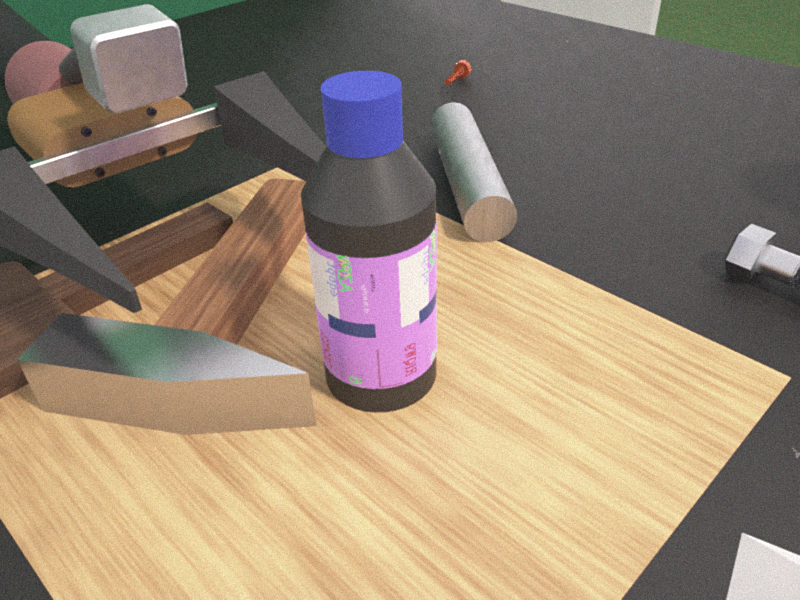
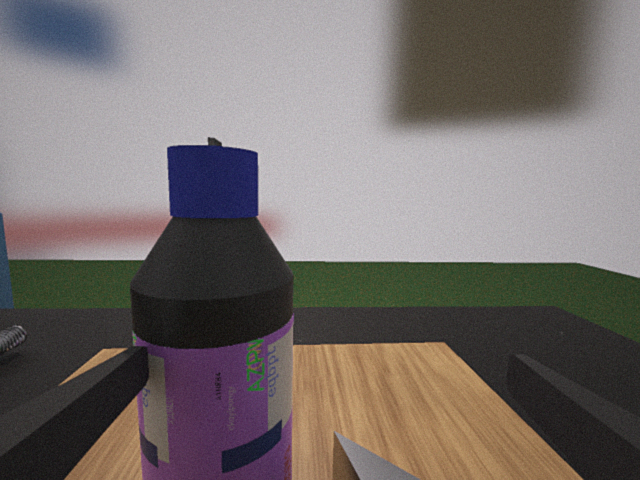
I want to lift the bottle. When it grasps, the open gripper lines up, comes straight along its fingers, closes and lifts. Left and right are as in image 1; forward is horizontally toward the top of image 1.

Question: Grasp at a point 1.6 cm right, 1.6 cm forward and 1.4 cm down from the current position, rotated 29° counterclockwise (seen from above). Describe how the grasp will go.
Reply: The fingers miss it, and close on air.
